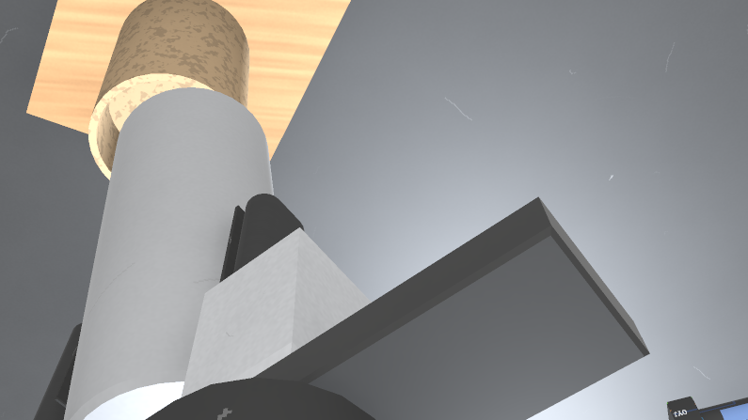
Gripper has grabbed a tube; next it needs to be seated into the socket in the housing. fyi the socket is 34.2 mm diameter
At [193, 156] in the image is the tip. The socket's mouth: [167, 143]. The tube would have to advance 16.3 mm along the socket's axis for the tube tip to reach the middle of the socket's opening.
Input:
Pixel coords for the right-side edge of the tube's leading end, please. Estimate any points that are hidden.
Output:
[267, 167]

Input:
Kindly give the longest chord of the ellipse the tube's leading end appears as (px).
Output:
152 px

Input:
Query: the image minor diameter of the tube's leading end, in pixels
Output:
130 px

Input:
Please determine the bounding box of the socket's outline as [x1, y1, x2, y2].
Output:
[96, 80, 237, 199]

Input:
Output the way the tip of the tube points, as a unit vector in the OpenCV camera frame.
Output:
[-0.12, -0.57, 0.81]

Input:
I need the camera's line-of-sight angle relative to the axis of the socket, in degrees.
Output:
33°

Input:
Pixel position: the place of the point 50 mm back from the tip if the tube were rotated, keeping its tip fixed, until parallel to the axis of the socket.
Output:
[172, 310]

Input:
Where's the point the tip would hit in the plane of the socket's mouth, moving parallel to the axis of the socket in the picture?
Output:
[198, 119]

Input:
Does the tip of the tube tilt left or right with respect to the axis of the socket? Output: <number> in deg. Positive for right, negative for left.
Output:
-3

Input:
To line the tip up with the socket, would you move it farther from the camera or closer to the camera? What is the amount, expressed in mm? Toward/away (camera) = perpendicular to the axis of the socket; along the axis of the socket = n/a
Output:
farther, 8.2 mm

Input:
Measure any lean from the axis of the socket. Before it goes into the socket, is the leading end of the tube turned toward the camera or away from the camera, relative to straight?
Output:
away
